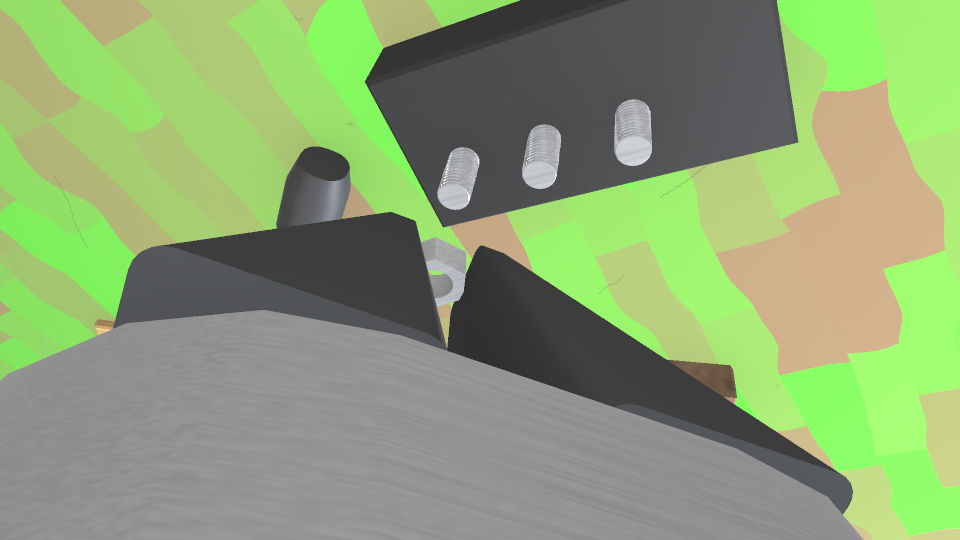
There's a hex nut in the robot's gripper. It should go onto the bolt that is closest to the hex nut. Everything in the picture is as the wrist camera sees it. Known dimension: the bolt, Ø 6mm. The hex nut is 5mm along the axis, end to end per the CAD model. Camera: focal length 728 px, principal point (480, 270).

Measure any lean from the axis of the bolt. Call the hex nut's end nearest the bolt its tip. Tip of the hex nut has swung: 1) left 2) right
1
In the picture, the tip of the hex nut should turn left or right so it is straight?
right
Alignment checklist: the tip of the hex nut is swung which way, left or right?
left
